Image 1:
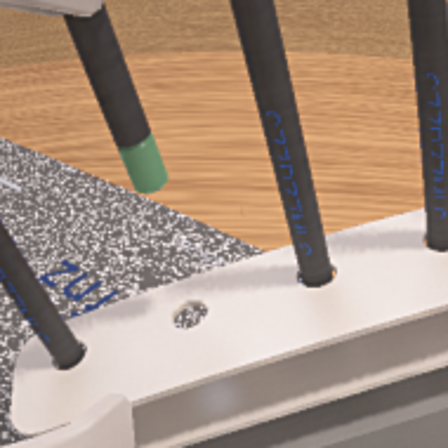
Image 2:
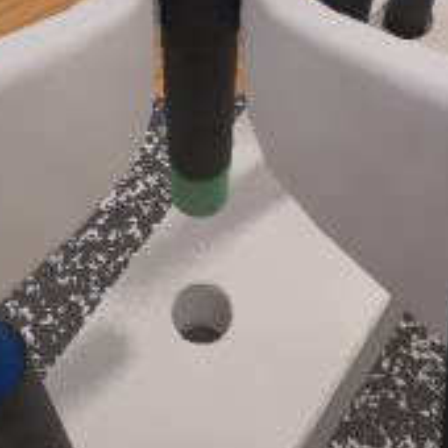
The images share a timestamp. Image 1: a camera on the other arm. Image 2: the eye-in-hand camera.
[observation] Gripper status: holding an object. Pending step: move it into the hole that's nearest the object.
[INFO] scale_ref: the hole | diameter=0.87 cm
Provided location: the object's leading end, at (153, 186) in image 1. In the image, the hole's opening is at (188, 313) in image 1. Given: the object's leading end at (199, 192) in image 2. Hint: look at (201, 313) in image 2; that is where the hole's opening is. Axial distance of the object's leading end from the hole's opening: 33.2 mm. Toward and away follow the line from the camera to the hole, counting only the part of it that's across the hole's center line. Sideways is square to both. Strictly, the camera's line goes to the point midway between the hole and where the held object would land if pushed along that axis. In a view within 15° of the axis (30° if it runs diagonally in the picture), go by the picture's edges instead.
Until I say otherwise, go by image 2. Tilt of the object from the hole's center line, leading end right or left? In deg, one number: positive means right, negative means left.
0
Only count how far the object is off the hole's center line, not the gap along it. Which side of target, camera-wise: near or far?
Far.
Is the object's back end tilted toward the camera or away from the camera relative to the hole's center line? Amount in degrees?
0 degrees
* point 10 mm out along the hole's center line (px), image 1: (174, 282)
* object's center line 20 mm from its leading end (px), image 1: (118, 100)
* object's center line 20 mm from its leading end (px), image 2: (199, 117)
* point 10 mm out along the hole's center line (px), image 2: (201, 290)
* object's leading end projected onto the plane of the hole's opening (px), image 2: (199, 283)
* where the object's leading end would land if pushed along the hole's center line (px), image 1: (201, 301)
